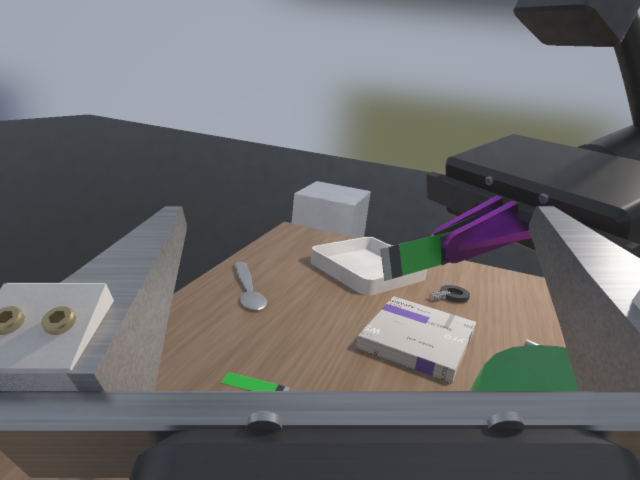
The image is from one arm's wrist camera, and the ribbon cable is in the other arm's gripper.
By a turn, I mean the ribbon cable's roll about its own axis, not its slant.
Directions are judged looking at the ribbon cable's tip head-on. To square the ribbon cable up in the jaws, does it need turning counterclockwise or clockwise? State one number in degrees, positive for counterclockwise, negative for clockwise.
-16.3
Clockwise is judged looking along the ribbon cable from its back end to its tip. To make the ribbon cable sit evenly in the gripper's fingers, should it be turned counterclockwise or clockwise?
counterclockwise
